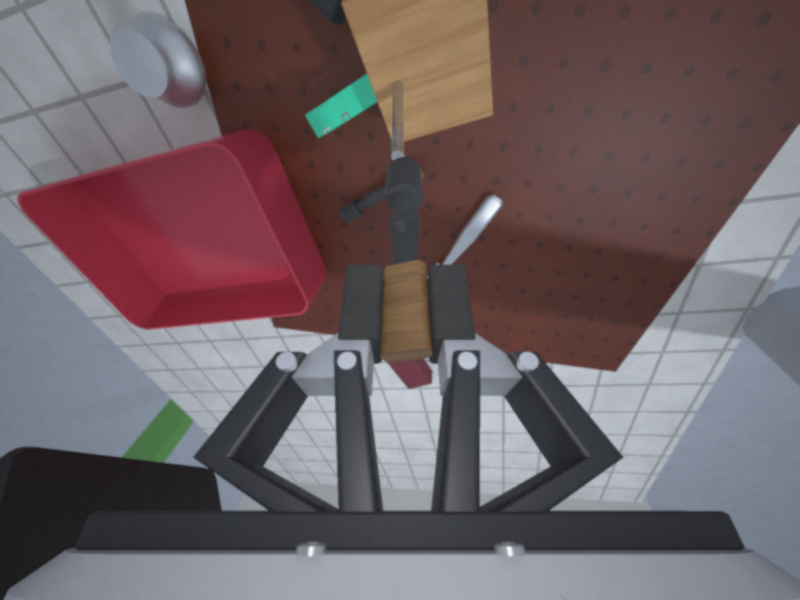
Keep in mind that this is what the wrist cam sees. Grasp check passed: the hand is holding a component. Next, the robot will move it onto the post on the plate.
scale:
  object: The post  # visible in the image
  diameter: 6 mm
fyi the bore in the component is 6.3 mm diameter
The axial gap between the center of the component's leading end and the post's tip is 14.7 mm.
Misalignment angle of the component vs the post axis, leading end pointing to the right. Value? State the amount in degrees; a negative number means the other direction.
0
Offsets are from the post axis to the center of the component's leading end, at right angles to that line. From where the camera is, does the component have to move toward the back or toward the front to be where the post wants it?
back
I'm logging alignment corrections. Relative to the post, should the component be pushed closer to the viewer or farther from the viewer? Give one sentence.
It should be pushed farther from the viewer.
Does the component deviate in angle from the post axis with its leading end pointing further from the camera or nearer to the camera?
further
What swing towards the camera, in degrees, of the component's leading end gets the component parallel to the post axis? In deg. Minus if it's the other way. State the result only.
+5
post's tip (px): [397, 156]
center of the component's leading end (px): [404, 172]
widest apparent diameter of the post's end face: 13 px
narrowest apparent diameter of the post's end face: 11 px
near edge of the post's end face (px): [397, 150]
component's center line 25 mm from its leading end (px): [404, 210]
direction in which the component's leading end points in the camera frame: [0.00, -0.83, 0.56]
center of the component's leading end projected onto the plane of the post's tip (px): [403, 150]
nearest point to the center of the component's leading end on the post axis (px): [397, 178]
